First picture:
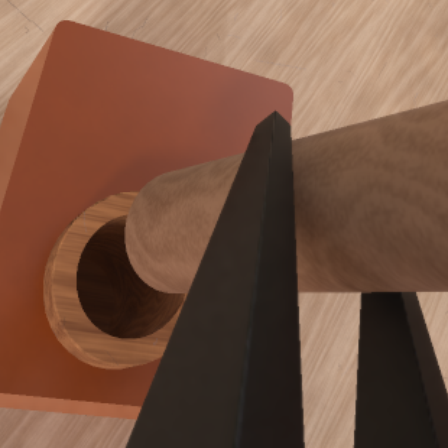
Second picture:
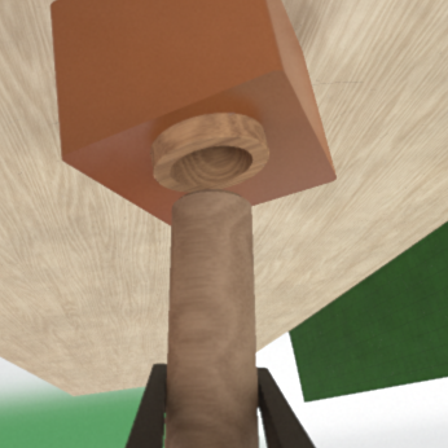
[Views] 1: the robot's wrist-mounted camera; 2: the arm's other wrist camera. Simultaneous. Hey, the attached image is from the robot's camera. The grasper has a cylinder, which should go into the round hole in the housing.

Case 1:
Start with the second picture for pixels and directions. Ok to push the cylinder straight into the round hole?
Not yet. Tilt the cylinder's tail end 9 degrees right and 3 degrees to the far side, pivoting on its tip. Shift the cylinder 2.0 mm right and 9.8 mm to the near side. Then push it straight in.
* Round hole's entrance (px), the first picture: (134, 273)
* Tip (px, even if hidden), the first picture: (174, 230)
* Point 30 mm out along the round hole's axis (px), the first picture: (183, 250)
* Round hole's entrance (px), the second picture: (211, 167)
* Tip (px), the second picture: (211, 204)
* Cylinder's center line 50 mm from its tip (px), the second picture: (211, 360)
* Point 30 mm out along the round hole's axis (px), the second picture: (228, 258)
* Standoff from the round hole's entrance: 8.1 mm
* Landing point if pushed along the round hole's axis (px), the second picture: (207, 181)
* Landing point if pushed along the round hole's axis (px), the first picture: (162, 237)
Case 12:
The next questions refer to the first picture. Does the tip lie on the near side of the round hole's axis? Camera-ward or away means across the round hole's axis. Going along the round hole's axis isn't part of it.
No
